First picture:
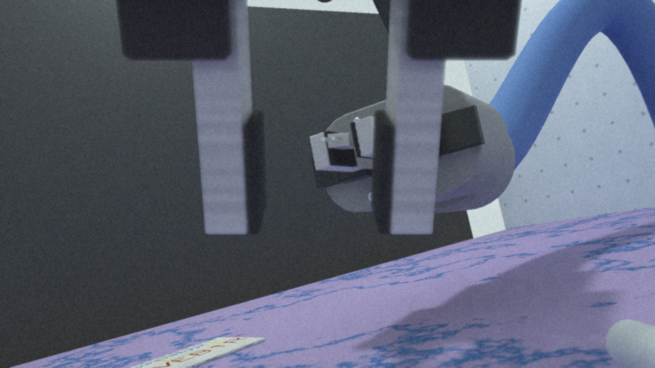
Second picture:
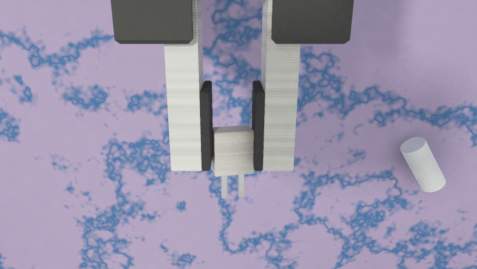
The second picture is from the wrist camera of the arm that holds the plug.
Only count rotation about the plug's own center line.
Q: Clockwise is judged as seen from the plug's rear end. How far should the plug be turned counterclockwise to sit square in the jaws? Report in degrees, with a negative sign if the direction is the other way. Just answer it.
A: -11.2
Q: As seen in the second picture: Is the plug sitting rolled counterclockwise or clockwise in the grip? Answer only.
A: Counterclockwise
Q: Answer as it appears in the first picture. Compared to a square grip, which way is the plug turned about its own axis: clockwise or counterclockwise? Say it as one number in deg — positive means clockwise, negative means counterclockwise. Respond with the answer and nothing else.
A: 11.2
